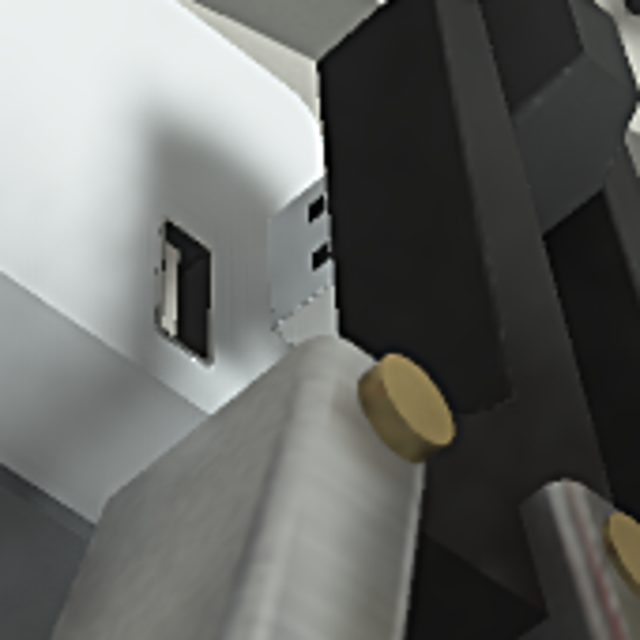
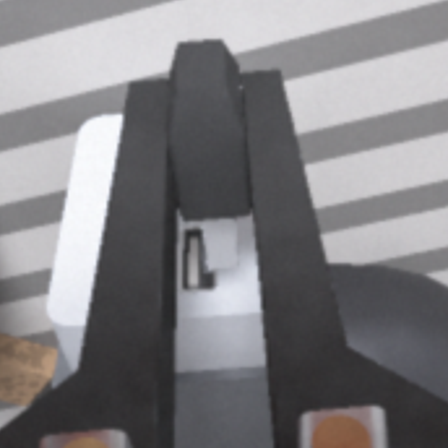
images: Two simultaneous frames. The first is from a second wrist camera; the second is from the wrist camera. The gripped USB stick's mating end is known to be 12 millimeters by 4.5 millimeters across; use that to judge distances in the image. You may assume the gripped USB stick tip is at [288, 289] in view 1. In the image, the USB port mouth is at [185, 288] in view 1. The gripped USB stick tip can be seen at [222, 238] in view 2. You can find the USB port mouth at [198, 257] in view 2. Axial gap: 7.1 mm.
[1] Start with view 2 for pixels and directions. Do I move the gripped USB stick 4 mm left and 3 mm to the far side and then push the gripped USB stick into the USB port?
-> Yes. It's already straight, so go ahead.
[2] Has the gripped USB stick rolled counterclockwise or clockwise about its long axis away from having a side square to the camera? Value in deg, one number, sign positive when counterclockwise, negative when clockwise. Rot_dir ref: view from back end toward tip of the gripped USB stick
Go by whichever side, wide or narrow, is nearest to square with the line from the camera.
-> -3
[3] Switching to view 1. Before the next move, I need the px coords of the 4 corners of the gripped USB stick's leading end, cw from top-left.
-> [264, 222], [305, 251], [314, 361], [270, 331]
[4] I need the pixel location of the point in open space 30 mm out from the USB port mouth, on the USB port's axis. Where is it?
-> [462, 61]
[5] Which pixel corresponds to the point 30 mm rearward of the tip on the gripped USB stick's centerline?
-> [578, 52]
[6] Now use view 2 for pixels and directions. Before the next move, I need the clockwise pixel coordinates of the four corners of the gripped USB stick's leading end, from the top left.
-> [206, 211], [235, 208], [239, 267], [208, 270]
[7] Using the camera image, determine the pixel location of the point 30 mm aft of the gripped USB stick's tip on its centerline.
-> [202, 76]
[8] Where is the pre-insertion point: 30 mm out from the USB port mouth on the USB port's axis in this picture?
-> [175, 112]
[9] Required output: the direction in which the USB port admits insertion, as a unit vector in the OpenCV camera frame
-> [0.05, 0.73, 0.68]
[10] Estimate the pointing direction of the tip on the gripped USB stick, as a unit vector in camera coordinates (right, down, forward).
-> [0.05, 0.74, 0.67]
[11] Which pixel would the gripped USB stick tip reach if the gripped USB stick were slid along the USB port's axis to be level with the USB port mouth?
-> [226, 268]
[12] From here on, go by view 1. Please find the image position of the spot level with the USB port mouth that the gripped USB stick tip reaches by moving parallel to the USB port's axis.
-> [226, 339]
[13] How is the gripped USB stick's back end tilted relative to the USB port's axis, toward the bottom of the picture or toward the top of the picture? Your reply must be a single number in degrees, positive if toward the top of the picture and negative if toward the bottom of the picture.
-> 1
